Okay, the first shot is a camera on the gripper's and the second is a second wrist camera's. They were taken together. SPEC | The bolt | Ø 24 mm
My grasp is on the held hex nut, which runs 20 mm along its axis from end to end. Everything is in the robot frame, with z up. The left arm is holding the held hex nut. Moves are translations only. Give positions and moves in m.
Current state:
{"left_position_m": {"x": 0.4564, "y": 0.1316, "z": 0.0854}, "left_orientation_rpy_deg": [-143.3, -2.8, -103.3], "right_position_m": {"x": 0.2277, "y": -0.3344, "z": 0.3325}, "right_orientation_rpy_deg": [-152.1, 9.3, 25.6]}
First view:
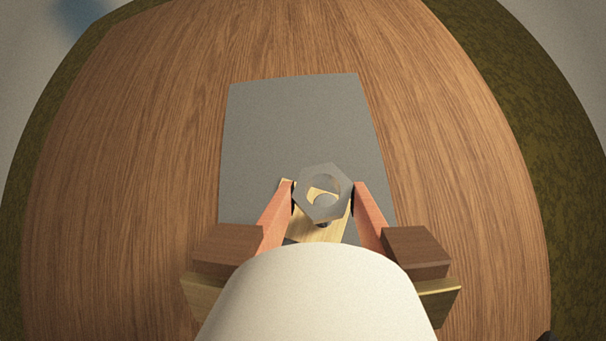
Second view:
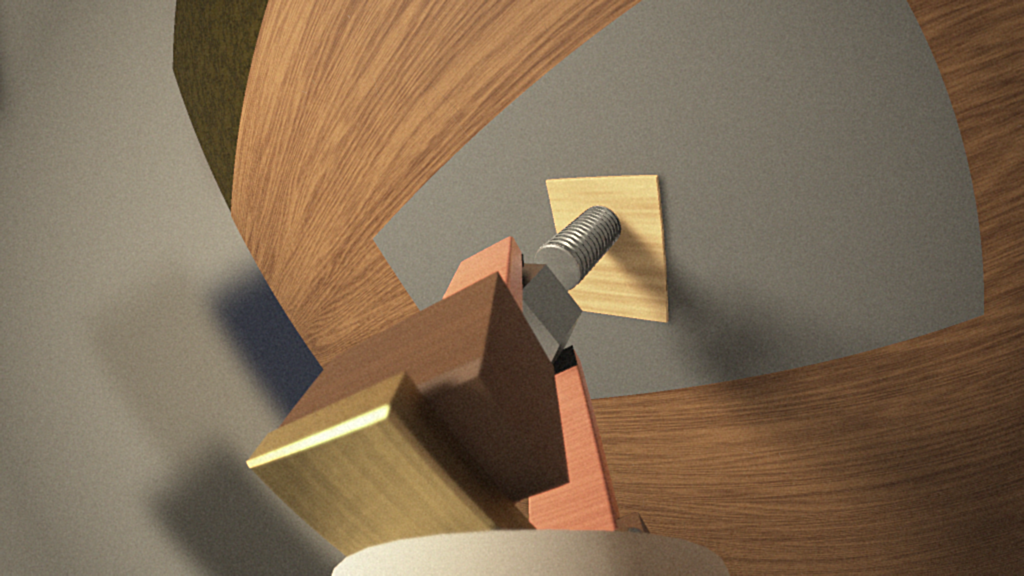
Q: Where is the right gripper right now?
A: {"x": 0.2277, "y": -0.3344, "z": 0.3325}
